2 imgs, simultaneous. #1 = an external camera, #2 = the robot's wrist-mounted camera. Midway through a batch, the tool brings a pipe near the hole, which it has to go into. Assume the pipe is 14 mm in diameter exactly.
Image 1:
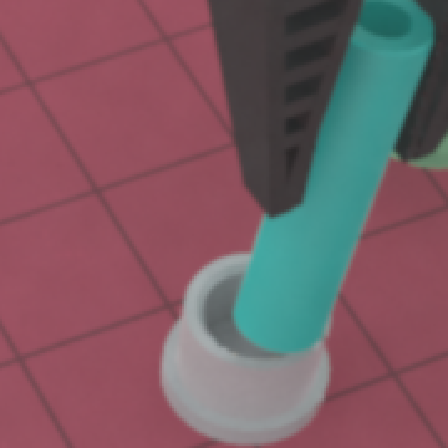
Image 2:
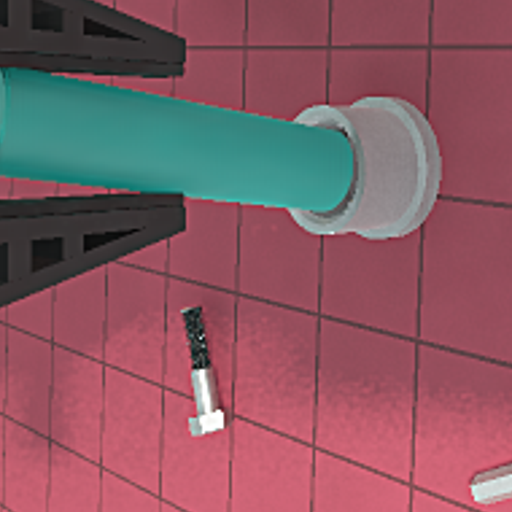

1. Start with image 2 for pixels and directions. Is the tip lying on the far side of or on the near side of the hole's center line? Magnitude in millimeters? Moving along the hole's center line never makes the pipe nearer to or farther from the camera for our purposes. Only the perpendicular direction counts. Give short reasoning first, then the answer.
Image 2: tip at [326, 170], hole at [320, 170]
Image 1: tip at [279, 320], hole at [257, 310]
Let g be the gap along the axis, d the offset away from image 2's camera, and s the offset downward in image 2
s ≈ 0.1 mm
In image 2 it looks -1.0 mm out along the axis: 0.75 g + 0.66 d = -1.0
In image 1 it looks 3.5 mm across the axis (right is positive): -0.69 d - 0.72 s = 3.5
Solving: g = 3.2 mm, d = -5.2 mm
Answer: 5.2 mm to the near side

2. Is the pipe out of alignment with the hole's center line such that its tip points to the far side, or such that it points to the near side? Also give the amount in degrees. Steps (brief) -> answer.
If it were straight, the pipe would be seen about 49° from end-on
It's seen about 52° from end-on
Its tail end leans 52 - 49 = 3° to the far side, so its tip points to the near side
Answer: 3° to the near side

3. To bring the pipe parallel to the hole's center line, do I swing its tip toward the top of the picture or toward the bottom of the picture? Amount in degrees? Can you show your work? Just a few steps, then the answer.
Tip at [326, 170]
50 mm back along its center line: [15, 122]
If it were straight, that would be at [19, 183]
The difference has a component of 61.7 px toward the top of the picture
At about 7.93 px/mm, that's 61.7 / 7.93 = 7.8 mm
Its tail end leans asin(7.8 / 50) = 9° that way, so its tip points toward the bottom of the picture
Answer: 9° up

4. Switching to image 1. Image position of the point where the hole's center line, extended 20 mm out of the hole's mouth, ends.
[276, 221]

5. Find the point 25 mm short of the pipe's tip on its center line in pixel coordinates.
[323, 192]

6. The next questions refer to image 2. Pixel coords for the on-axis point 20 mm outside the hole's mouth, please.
[223, 174]

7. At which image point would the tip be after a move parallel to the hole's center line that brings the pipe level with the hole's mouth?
[340, 169]

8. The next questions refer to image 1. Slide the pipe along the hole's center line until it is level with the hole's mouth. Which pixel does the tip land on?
[275, 333]
